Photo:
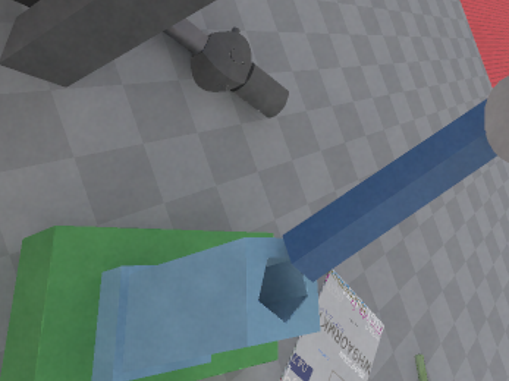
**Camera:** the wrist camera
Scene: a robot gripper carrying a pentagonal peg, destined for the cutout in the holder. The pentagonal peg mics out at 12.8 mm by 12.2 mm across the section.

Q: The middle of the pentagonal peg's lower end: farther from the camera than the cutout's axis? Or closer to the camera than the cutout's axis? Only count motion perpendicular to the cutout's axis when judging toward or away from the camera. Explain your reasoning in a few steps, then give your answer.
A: Tip at (299, 256), cutout at (284, 286)
Gap along the axis ≈ 3.5 mm
Pushed straight in, it lands at (288, 259)
Its miss has a component of 8.0 px farther from the camera
Scale that way ≈ 3.34 px/mm
Offset = 8.0 / 3.34 = 2.4 mm
Answer: farther

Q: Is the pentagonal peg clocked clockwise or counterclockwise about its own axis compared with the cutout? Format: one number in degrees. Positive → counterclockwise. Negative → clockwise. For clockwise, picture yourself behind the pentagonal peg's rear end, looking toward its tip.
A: 6

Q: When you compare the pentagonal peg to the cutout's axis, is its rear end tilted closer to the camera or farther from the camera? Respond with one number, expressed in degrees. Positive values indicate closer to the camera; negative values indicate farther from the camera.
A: -23

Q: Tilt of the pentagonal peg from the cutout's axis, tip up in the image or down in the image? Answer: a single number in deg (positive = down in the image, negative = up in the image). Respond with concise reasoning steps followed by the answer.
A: Tip at (299, 256)
50 mm back along its center line: (476, 136)
If it were straight, that would be at (491, 202)
The difference has a component of 75.8 px up in the image
At about 4.57 px/mm, that's 75.8 / 4.57 = 16.6 mm
Its rear end leans asin(16.6 / 50) = 19° that way, so its tip points down in the image
Answer: 19
